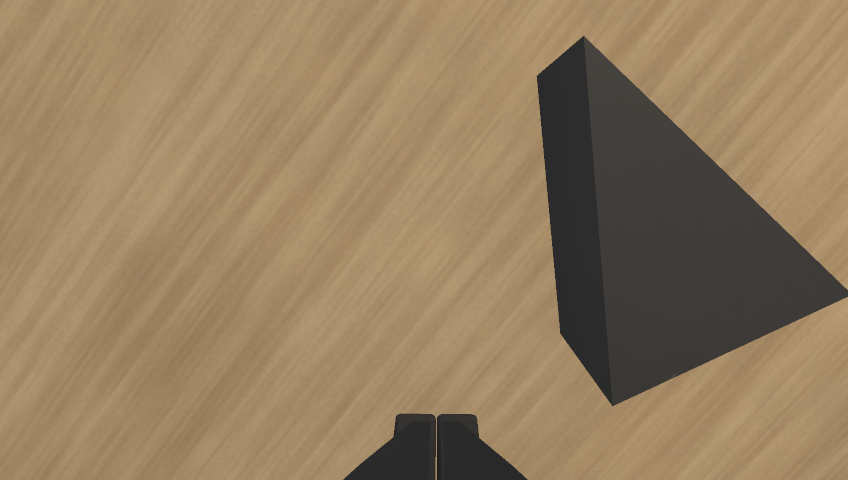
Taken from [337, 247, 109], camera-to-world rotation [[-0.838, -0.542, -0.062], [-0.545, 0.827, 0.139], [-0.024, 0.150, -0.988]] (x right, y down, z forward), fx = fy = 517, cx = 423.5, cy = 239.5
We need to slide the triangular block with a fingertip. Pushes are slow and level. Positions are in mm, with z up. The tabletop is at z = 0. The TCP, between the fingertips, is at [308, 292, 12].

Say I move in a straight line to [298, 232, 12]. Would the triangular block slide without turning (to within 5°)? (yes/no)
no

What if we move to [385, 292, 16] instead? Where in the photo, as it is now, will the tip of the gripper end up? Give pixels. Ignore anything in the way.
[82, 225]

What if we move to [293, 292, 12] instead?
[495, 470]

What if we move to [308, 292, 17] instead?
[436, 447]

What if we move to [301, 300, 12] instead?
[442, 477]

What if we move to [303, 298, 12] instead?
[437, 466]
